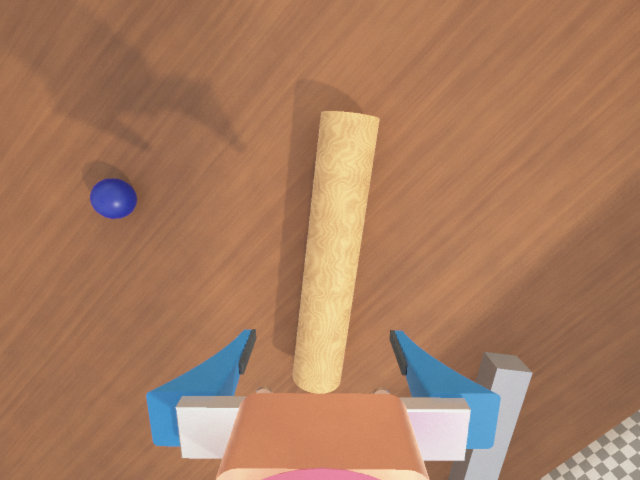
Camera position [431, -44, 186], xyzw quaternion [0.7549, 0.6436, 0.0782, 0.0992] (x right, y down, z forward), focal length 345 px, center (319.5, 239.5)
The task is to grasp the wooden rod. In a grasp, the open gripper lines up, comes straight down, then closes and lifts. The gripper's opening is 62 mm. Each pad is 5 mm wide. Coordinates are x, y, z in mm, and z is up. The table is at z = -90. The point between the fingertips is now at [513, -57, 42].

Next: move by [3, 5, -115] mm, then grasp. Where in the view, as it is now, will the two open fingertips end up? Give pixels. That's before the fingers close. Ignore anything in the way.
[291, 262] and [369, 262]

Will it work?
Yes.
